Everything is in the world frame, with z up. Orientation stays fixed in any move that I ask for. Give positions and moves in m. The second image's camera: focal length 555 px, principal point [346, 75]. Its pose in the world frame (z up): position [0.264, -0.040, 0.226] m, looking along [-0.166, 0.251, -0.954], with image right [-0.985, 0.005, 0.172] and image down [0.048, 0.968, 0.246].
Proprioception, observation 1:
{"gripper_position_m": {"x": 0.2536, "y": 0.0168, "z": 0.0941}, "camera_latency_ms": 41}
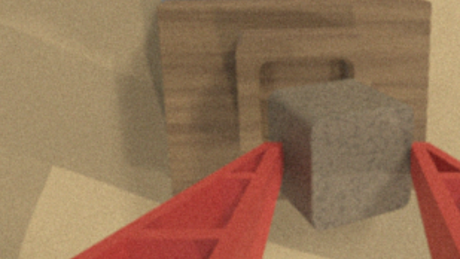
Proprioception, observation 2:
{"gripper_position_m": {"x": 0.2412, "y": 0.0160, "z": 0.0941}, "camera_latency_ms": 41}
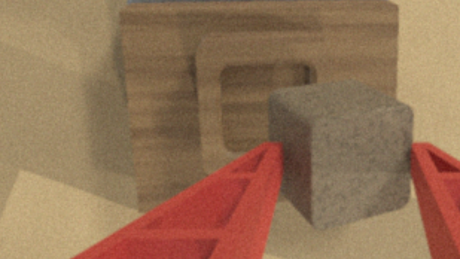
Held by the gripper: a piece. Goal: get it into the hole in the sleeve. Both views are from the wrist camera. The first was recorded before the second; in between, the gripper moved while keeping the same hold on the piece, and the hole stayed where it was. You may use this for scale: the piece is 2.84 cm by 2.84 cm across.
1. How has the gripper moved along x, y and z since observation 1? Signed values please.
{"x": -0.0124, "y": -0.0008, "z": 0.0000}
